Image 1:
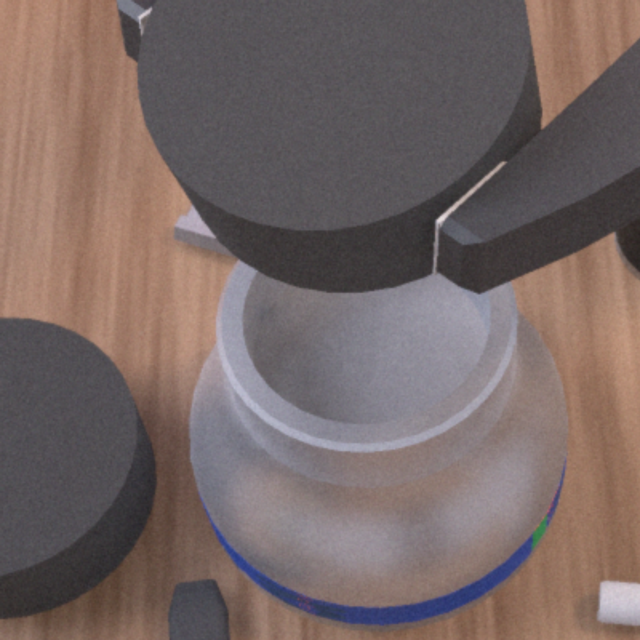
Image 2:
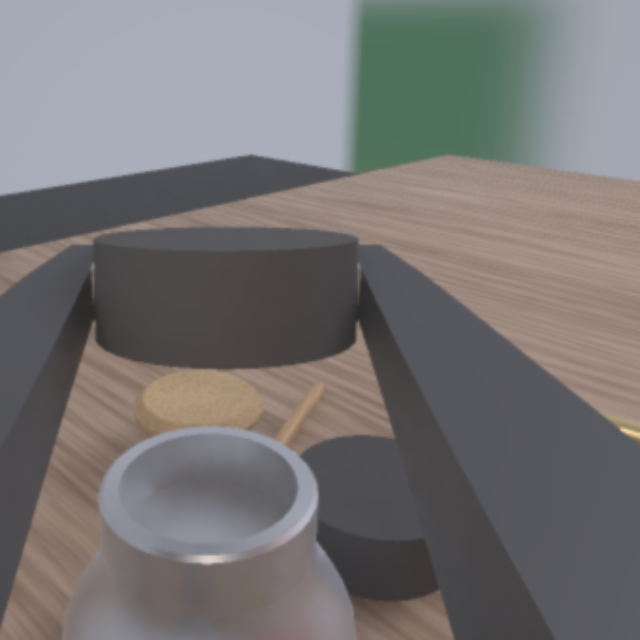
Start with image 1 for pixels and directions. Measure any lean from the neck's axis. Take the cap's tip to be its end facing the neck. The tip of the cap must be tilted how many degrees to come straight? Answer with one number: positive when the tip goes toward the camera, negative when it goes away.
+8°
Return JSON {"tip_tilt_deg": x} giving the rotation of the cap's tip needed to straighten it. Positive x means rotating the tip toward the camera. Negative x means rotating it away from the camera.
{"tip_tilt_deg": 8}
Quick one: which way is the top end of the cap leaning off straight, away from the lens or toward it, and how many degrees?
Toward the lens, 8°
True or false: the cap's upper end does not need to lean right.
false
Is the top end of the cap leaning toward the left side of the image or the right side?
Left side
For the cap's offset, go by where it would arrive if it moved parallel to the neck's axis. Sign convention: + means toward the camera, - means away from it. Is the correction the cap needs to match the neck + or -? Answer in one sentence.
The correction is +.
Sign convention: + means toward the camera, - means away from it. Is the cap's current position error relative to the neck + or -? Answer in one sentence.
The error is -.
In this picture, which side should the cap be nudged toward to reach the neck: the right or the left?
It should be nudged toward the left.
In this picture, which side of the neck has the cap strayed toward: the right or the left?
It has strayed toward the right.
